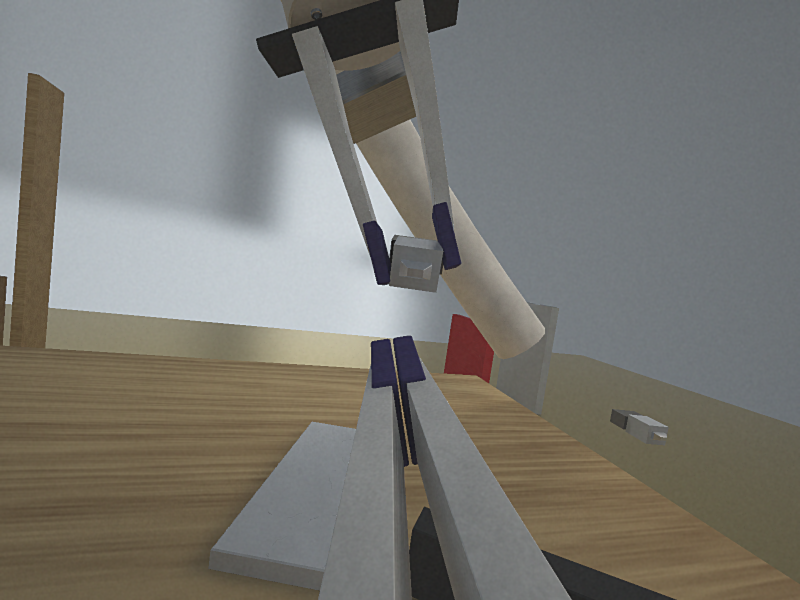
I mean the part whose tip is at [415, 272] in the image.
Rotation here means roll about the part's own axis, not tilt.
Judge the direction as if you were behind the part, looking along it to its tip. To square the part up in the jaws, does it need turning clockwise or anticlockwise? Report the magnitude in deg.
Clockwise, 22 degrees
